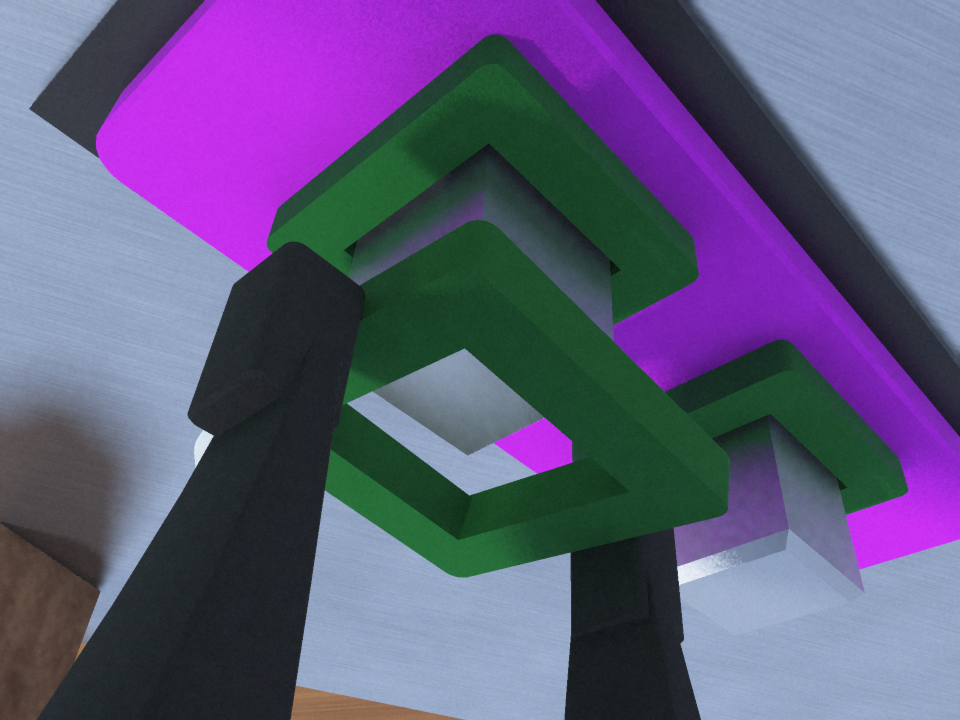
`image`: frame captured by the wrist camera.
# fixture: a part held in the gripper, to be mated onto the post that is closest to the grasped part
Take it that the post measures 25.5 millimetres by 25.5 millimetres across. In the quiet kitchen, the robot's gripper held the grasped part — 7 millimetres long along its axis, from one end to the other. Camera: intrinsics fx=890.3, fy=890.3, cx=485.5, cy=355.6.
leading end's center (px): [473, 410]
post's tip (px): [471, 384]
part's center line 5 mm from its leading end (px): [464, 444]
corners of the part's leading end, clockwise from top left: [224, 363], [483, 210], [737, 461], [467, 537]
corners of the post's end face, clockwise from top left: [348, 375], [475, 297], [593, 393], [467, 455]
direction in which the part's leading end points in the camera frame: [0.20, -0.75, 0.63]
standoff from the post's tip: 4.5 mm
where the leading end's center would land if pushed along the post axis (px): [476, 381]
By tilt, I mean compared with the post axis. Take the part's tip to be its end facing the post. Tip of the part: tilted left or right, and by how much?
Right by 8.3°
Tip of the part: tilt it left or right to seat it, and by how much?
Left by 8.3°
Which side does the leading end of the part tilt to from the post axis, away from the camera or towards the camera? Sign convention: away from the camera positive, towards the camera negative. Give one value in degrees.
-2.0
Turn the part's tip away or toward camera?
away
